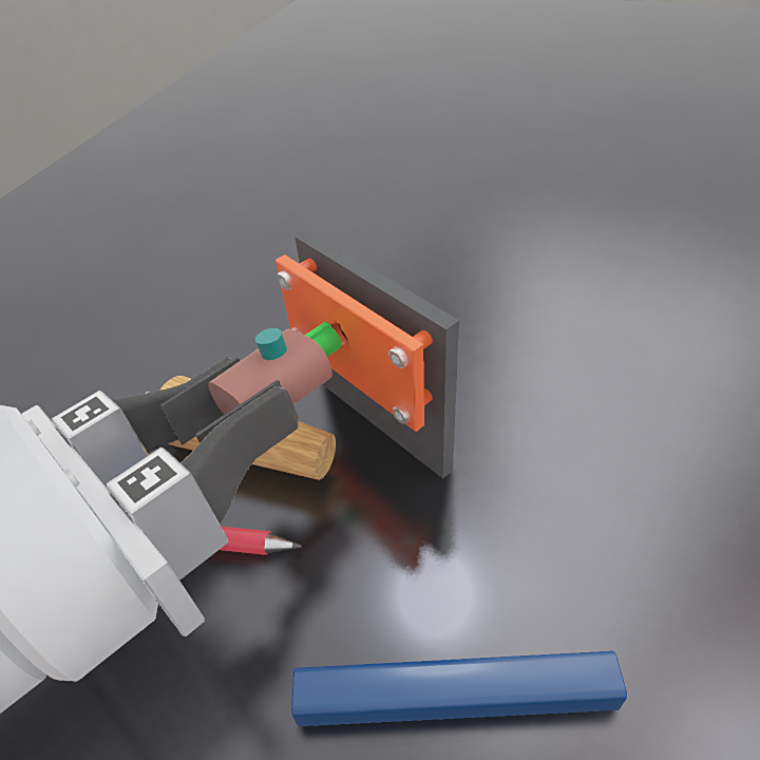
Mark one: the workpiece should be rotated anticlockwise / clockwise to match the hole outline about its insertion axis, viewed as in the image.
clockwise
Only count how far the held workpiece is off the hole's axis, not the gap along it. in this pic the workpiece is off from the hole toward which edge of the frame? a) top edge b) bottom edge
a
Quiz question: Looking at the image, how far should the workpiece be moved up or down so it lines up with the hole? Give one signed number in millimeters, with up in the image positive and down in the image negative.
-1 mm
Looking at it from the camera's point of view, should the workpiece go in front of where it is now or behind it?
front
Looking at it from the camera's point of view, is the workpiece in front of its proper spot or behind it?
behind
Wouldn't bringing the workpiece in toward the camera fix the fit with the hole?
Yes
